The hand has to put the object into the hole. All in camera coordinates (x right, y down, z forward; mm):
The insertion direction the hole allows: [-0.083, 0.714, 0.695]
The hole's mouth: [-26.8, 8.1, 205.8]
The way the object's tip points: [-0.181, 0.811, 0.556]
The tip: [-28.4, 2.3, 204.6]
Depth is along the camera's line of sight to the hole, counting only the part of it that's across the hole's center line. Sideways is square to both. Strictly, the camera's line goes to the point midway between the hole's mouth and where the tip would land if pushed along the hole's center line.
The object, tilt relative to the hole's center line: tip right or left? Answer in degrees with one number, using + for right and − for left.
-7
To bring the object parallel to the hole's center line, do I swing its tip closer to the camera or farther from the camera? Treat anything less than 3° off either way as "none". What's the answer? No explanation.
farther
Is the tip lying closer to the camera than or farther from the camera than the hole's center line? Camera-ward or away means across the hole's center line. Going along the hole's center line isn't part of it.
farther
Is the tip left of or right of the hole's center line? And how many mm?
left, 1.7 mm
